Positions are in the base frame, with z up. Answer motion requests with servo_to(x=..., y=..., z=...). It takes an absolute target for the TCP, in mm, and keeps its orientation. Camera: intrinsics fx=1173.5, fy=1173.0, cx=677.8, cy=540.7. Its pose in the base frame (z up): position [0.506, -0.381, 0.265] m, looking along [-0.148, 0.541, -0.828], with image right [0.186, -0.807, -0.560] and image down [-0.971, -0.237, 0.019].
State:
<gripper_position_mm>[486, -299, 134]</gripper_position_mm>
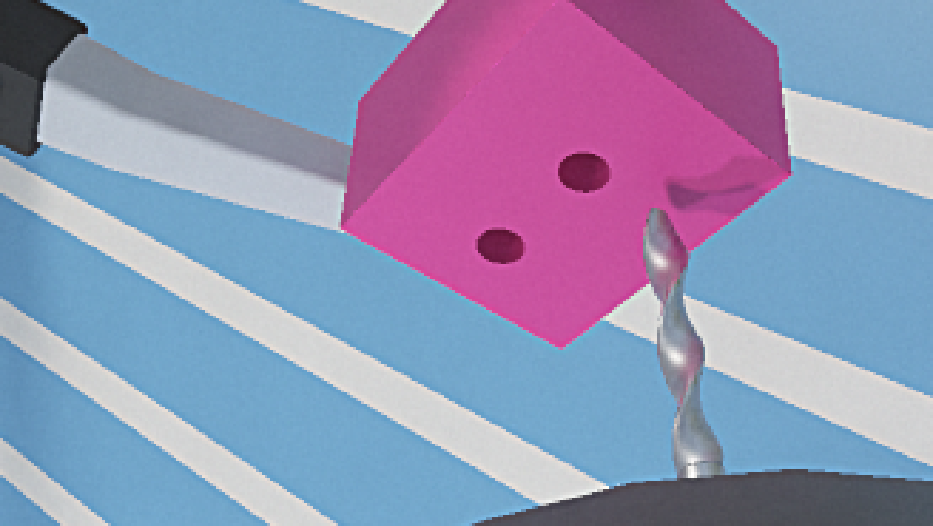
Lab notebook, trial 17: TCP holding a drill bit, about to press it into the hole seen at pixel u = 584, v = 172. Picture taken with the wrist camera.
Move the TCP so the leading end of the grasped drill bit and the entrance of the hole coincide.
servo_to(x=491, y=-290, z=142)
